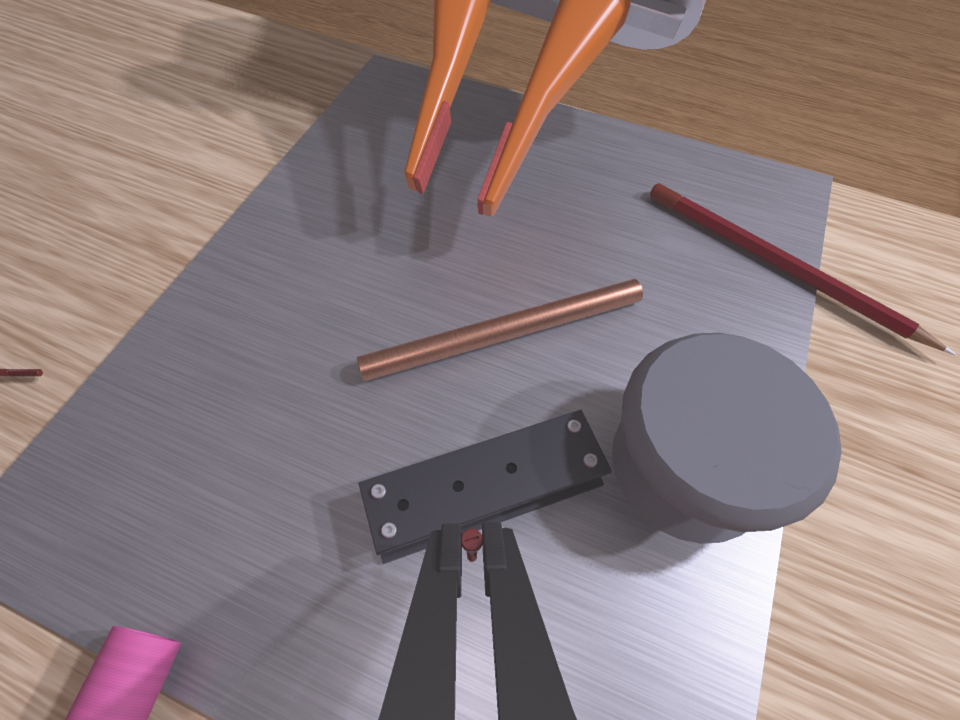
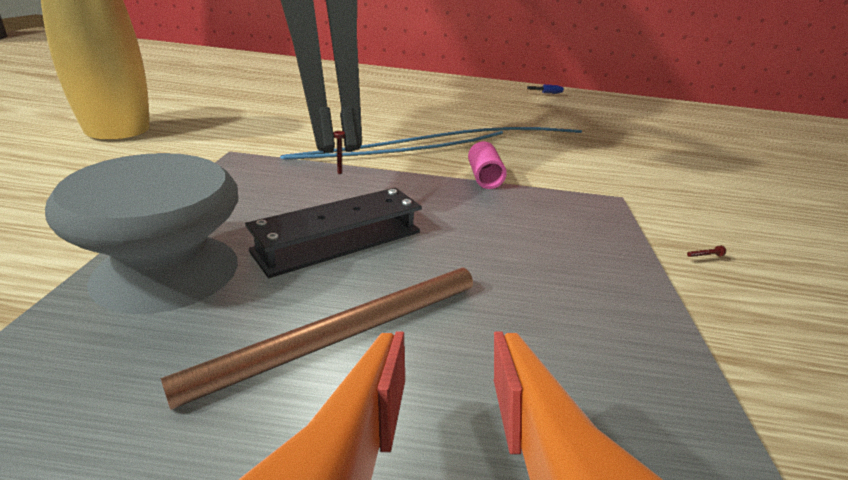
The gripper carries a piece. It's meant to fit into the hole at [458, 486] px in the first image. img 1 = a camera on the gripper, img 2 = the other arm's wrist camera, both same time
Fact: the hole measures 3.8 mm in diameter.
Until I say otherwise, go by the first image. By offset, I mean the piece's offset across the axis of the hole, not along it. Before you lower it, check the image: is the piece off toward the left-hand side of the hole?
No
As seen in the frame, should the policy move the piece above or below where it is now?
Above
